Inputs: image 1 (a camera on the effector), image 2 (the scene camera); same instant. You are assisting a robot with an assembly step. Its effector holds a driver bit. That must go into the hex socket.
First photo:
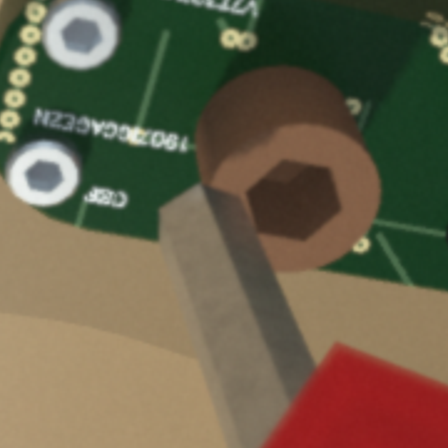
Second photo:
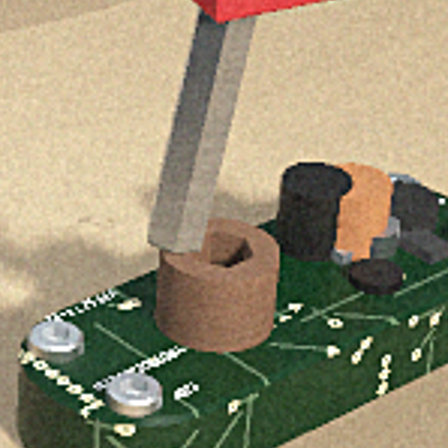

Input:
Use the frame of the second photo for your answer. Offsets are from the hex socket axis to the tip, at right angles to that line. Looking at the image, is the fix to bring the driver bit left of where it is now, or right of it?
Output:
The fix is to bring it right.
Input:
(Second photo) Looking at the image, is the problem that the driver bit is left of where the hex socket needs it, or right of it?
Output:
It's left of it.
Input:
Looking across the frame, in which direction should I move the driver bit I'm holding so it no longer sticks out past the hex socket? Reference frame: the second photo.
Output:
To the right.
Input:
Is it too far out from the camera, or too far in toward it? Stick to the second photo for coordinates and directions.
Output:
Too far in toward the camera, 5.4 mm.
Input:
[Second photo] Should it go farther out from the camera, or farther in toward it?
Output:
Farther out from the camera, 5.4 mm.
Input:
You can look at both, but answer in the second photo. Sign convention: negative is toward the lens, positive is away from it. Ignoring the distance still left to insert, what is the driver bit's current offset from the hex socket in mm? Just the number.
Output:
-5.4
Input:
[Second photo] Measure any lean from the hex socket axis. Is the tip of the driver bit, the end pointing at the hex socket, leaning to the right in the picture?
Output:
No
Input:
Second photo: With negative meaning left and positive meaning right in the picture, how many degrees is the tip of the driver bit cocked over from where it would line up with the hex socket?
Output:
-8°
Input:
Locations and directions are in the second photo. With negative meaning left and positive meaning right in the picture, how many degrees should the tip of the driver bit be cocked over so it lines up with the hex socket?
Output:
8°
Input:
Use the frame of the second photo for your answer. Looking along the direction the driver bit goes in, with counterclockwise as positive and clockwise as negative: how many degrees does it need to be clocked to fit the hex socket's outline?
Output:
13°
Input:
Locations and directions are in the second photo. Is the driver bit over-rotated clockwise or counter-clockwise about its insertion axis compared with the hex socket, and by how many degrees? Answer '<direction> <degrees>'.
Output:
clockwise 13
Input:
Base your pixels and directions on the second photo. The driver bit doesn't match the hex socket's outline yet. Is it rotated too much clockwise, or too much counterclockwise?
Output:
It's rotated too much clockwise.
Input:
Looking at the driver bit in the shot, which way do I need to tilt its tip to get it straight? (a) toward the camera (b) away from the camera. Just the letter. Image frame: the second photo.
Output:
b
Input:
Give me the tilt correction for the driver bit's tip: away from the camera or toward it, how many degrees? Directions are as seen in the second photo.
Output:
Away from the camera, 5°
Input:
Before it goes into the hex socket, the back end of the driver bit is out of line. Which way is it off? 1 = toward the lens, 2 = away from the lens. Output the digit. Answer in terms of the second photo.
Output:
2
